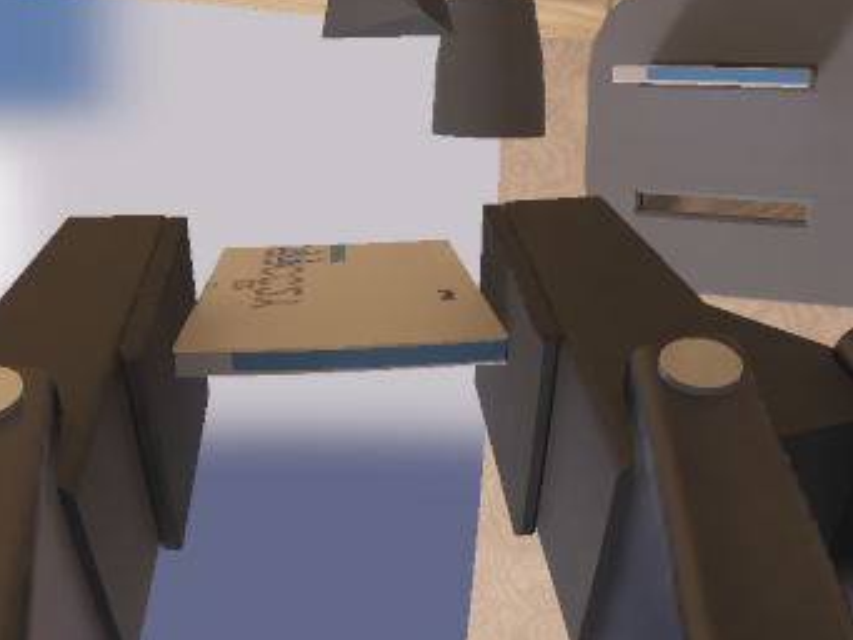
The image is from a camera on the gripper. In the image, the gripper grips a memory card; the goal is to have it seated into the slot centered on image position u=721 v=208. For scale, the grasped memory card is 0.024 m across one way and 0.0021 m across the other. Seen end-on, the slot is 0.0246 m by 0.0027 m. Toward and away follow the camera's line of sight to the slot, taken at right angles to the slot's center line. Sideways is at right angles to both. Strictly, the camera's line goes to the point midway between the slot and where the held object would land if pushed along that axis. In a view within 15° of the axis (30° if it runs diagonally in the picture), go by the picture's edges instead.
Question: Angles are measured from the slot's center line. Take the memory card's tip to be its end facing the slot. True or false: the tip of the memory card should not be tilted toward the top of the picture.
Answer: True

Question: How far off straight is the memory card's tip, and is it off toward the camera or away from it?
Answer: 28.9°, away from the camera

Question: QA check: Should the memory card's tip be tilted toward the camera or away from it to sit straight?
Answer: The tip should be tilted 28.9° toward the camera.

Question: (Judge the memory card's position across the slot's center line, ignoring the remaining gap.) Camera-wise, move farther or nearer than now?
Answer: Nearer

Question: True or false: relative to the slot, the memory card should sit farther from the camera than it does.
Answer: False

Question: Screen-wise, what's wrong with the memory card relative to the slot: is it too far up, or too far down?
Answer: It's too far up on the screen.

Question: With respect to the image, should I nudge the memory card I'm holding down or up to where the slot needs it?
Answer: down

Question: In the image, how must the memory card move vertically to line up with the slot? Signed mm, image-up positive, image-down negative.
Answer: -17.2 mm

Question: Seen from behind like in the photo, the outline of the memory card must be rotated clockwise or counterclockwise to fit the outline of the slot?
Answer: clockwise
